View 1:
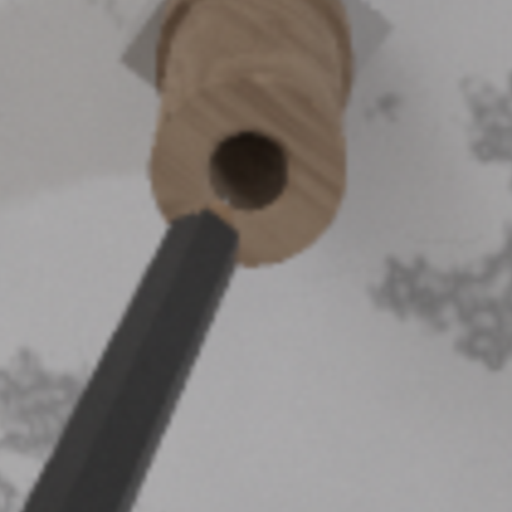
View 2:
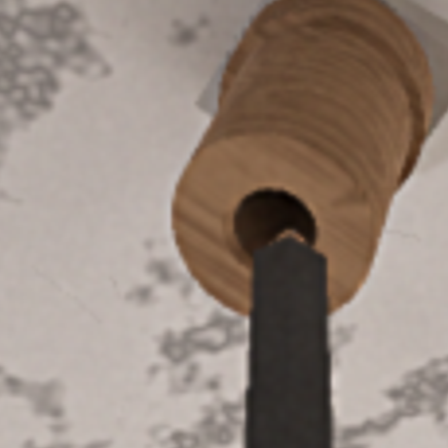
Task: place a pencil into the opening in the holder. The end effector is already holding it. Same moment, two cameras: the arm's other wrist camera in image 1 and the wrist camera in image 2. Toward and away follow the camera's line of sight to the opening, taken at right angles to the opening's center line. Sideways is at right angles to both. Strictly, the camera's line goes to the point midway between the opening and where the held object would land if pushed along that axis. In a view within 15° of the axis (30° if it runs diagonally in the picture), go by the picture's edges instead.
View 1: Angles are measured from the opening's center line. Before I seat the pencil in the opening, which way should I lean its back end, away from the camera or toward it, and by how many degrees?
Toward the camera, by 2 degrees.
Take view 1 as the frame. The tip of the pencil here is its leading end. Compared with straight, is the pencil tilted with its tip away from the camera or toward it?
It's tilted with its tip toward the camera.
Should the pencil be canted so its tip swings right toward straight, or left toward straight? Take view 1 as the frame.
Left
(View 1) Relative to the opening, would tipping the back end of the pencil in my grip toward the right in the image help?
Yes
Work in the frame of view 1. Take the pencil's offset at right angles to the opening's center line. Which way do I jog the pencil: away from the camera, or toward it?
toward
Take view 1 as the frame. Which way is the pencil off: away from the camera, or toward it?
away
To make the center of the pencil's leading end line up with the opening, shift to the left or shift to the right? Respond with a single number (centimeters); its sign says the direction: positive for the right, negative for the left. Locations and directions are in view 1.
0.29
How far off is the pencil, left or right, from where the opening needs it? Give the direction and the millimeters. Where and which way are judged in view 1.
2.9 mm left
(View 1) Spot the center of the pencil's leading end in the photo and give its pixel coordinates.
[224, 200]
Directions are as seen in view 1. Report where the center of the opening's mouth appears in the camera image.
[248, 175]
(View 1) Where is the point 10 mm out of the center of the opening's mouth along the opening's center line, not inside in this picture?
[246, 203]
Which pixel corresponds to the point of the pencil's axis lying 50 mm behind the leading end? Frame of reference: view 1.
[140, 379]
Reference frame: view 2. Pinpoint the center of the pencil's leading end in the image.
[289, 233]
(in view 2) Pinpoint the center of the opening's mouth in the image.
[273, 231]
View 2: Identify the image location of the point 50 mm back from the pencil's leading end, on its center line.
[288, 401]
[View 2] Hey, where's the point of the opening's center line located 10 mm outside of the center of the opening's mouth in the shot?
[260, 262]
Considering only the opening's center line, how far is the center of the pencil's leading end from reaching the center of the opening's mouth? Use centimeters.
0.47 cm
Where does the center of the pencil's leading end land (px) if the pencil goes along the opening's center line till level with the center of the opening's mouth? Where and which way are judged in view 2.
[295, 219]
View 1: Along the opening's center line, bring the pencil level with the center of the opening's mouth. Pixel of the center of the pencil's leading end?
[225, 187]
